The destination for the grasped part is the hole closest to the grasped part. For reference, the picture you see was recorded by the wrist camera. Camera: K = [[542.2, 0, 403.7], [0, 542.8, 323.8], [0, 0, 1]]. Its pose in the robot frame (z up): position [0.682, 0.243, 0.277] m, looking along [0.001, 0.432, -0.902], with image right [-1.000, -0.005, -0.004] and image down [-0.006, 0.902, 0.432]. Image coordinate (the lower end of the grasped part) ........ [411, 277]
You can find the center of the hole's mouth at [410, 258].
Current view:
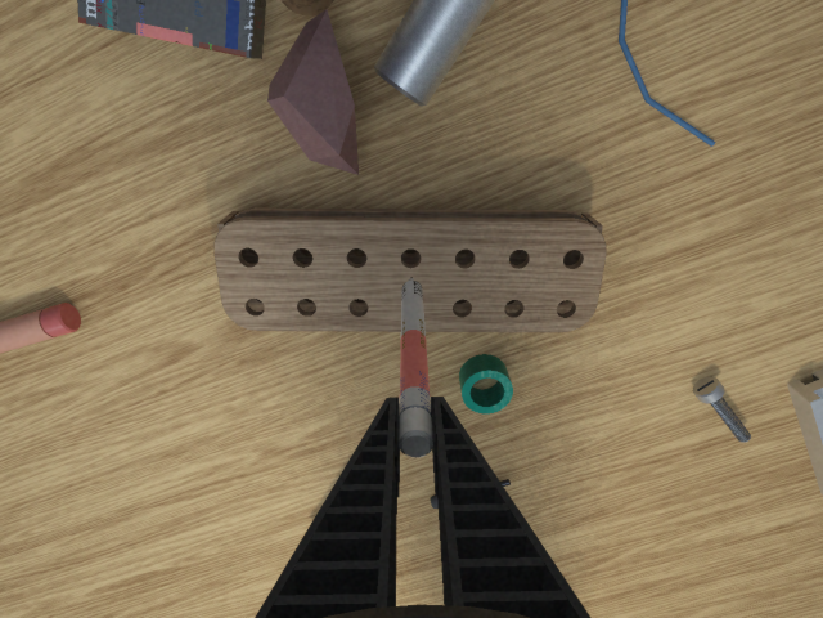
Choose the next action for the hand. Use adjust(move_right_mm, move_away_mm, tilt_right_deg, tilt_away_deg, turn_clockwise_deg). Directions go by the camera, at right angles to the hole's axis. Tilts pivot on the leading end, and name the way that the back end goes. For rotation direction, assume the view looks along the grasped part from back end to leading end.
adjust(-0.2, -4.6, 0, 0, 0)

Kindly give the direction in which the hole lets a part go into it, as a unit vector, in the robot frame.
[0.00, 0.00, -1.00]

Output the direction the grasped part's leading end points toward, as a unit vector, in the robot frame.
[0.00, 0.00, -1.00]

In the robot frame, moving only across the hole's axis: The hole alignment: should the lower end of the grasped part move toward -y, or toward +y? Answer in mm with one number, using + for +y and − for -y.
-4.6

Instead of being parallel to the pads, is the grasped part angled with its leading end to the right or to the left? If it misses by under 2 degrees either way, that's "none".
none

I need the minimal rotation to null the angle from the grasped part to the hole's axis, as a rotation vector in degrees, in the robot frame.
[0, 0, 0]

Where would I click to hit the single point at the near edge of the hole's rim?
[410, 248]

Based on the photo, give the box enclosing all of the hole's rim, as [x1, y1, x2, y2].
[400, 248, 420, 268]

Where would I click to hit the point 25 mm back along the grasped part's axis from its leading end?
[412, 299]

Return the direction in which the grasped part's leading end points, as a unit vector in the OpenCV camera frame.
[0.00, -0.43, 0.90]

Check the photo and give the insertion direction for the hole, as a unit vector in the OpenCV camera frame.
[0.00, -0.43, 0.90]

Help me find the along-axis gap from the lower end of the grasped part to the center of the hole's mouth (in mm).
13.7

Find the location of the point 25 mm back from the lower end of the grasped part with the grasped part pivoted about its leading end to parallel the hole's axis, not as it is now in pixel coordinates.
[412, 299]

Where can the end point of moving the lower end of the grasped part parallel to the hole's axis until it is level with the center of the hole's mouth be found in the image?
[411, 267]
